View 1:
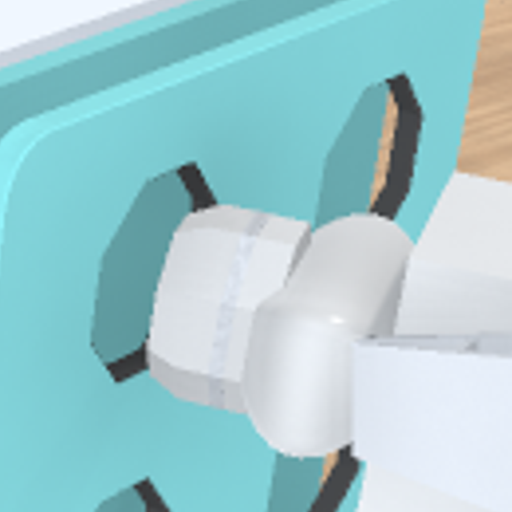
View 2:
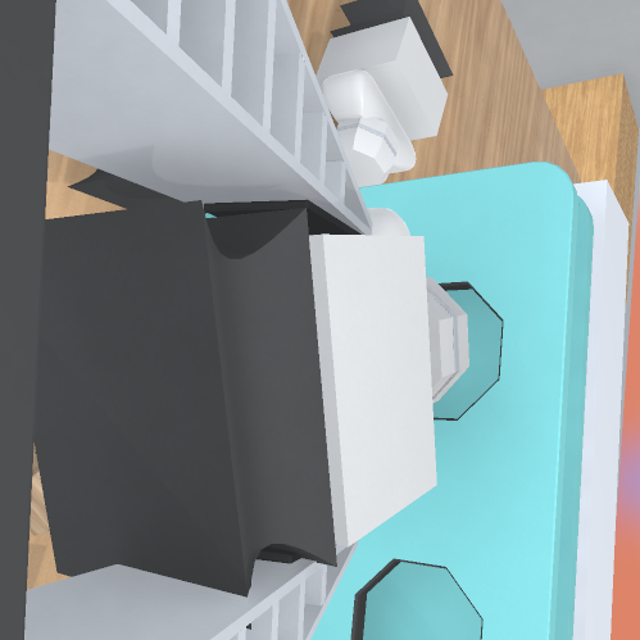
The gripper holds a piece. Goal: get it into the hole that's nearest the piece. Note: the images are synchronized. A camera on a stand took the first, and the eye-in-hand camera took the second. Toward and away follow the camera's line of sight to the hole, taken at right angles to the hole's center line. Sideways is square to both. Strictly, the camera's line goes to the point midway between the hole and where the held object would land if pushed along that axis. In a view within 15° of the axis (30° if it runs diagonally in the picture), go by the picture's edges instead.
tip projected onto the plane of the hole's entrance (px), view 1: x=145, y=286
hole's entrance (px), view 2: x=436, y=350
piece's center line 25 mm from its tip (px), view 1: x=323, y=329
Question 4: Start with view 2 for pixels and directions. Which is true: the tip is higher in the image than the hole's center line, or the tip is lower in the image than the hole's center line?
higher
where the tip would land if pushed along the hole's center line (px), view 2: x=431, y=340
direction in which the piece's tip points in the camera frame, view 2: [0.46, -0.19, 0.87]
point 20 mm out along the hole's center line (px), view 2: x=396, y=332
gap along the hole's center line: 4.4 mm
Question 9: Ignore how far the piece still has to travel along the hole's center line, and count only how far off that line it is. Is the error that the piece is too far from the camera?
Yes
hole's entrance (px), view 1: x=155, y=273
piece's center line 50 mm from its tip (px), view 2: x=287, y=372
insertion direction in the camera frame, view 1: [-0.78, -0.34, 0.52]
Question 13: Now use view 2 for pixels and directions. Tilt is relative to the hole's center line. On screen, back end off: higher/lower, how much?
Lower, 18.5°
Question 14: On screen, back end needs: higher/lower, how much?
Higher, 18.5°
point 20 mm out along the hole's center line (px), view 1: x=262, y=311
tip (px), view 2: x=423, y=336
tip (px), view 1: x=169, y=294
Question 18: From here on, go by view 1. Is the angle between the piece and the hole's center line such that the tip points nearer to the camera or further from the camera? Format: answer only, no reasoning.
nearer
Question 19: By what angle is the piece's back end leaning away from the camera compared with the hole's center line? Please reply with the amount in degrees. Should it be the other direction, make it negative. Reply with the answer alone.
18.3
